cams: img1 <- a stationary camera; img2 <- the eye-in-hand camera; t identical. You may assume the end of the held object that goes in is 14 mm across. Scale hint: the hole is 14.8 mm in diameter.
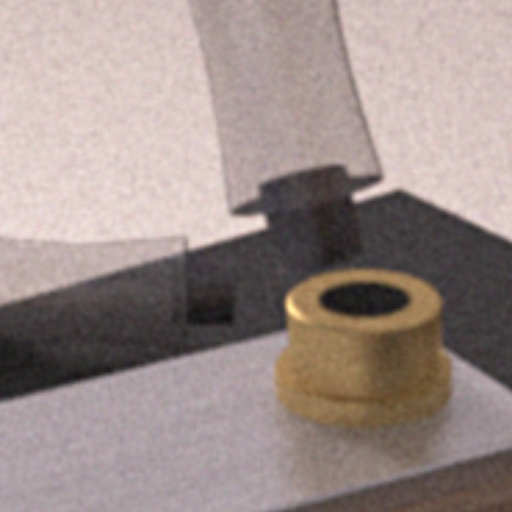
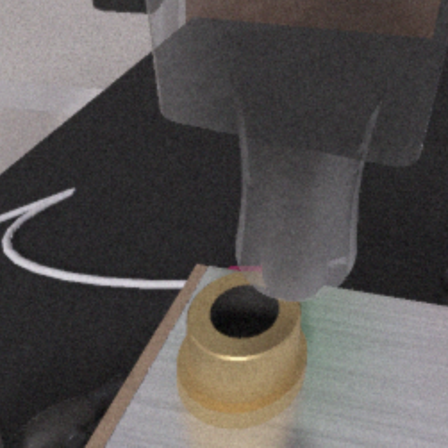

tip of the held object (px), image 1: (320, 261)
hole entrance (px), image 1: (364, 299)
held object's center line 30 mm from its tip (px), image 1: (278, 69)
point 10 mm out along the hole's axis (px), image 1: (365, 240)
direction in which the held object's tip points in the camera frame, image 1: [0.23, 0.95, 0.23]
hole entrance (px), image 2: (245, 310)
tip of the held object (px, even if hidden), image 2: (295, 270)
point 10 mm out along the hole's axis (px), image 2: (246, 271)
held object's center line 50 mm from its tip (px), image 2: (308, 97)
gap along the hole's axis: 9.7 mm
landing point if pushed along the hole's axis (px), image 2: (292, 307)
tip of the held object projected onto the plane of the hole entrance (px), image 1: (320, 319)

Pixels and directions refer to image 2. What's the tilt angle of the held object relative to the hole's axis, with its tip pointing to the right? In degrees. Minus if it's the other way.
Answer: 0.6

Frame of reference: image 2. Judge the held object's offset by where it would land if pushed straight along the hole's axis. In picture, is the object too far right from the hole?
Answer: Yes

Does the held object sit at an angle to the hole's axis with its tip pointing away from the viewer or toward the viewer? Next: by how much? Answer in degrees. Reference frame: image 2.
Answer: away, 18.4°

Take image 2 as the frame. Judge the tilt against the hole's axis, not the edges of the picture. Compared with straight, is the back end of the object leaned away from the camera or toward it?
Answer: Toward the camera
